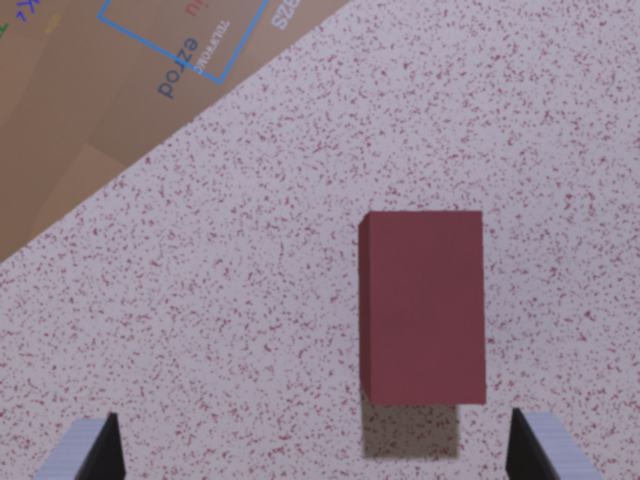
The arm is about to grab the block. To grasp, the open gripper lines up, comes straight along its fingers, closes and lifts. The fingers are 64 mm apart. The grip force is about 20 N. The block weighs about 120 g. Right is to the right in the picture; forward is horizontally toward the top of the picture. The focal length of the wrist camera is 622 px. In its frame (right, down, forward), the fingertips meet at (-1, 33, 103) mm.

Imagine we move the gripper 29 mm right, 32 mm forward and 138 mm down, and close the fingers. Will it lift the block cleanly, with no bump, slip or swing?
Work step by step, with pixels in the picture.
Open fingertips: (308, 267) and (471, 265)
Their height above the table: 21 mm
Way in: clear.
The fingers overlap it by 40 mm from their tips.
Width at the pads: 38 mm
Once gripped, the pads press on it head-on.
Weight: about 120 g
Center of mass: (414, 303)
The pads can hold that.
Answer: Yes.

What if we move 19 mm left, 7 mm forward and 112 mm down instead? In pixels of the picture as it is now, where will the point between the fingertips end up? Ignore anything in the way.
(258, 336)
